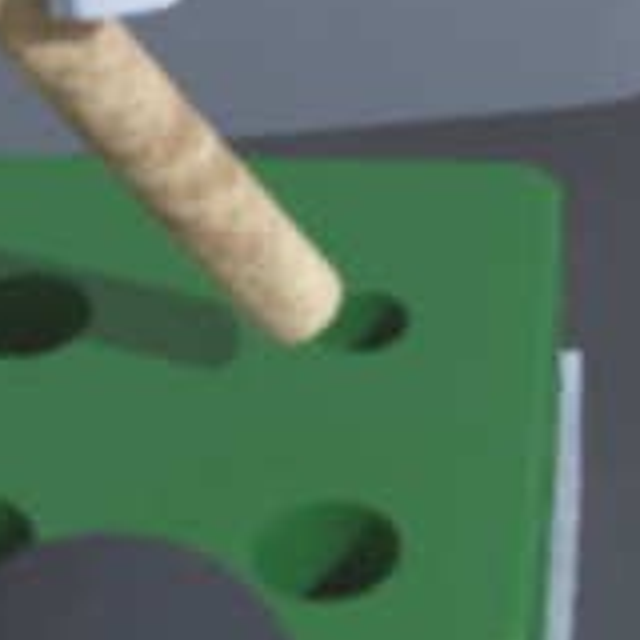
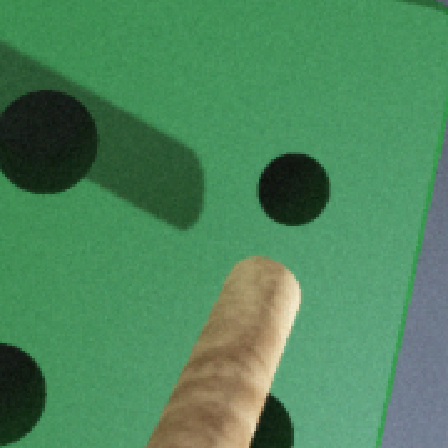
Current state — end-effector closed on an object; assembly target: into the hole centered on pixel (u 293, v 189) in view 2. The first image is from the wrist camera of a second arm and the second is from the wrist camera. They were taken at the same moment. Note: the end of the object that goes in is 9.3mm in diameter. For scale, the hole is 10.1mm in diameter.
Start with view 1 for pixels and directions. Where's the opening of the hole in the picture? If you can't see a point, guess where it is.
(360, 321)

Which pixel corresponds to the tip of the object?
(296, 302)

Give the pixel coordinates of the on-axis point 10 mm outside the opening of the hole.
(356, 244)

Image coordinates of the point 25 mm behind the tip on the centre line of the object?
(174, 165)

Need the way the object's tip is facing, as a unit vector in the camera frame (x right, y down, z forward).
[0.34, 0.53, 0.78]

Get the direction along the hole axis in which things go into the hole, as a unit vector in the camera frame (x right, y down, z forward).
[-0.03, 0.80, 0.60]

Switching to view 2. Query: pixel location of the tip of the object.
(263, 290)

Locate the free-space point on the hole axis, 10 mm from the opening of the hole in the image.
(314, 206)

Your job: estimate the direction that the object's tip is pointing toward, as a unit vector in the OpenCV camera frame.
[0.35, -0.24, 0.91]

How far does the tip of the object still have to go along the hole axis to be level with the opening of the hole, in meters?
0.0114 m

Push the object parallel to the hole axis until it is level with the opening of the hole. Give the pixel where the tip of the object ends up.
(243, 265)

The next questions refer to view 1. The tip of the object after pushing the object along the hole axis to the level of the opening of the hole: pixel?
(302, 392)

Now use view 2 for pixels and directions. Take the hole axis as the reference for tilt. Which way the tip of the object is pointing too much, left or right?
It points too much to the right.

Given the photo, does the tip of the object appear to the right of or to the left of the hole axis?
left

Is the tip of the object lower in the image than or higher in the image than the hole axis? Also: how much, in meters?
0.0102 m lower

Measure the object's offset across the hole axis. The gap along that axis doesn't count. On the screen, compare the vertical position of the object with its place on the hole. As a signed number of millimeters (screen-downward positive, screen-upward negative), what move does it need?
-10.2 mm

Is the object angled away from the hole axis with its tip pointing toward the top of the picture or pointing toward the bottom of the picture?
up

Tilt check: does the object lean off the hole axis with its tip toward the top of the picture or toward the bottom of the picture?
up
